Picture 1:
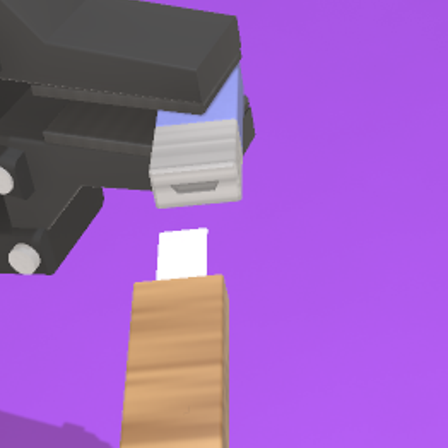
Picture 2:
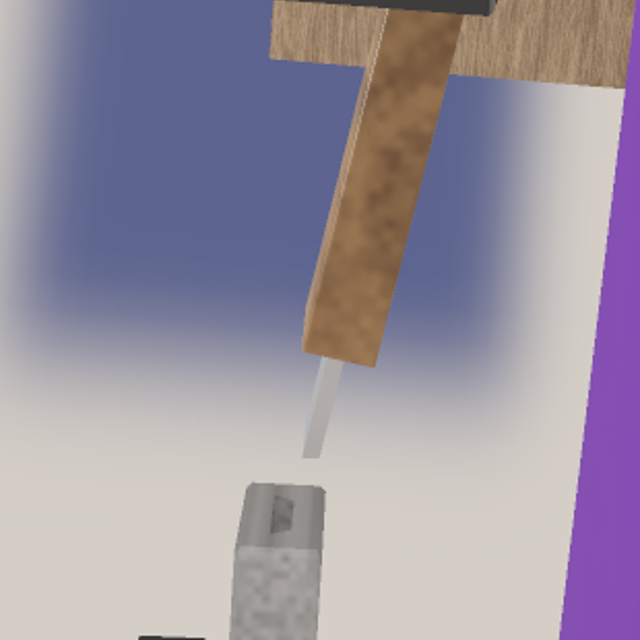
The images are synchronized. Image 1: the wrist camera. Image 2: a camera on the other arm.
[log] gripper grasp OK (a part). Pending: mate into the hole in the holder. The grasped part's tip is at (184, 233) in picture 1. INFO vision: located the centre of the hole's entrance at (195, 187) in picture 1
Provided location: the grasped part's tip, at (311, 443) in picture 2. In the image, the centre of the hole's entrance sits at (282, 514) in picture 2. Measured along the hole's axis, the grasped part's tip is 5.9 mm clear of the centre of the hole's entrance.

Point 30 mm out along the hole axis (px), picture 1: (179, 391)
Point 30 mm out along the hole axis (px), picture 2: (308, 98)
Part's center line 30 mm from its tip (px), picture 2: (415, 29)
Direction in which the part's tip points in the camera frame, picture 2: [-0.24, 0.97, 0.08]
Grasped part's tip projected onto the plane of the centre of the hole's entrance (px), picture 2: (306, 524)
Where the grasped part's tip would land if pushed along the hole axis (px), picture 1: (187, 200)

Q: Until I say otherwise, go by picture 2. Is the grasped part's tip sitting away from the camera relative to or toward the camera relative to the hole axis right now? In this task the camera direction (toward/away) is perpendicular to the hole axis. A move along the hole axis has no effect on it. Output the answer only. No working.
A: Toward

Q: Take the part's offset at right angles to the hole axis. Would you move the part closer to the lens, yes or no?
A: No

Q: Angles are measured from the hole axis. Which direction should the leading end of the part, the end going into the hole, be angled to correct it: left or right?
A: right

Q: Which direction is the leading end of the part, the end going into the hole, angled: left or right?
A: left

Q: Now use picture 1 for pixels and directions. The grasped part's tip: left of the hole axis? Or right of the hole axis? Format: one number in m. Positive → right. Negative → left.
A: -0.0009

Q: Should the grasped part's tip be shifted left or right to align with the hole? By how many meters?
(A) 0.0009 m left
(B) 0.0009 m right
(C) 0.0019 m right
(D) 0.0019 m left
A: B
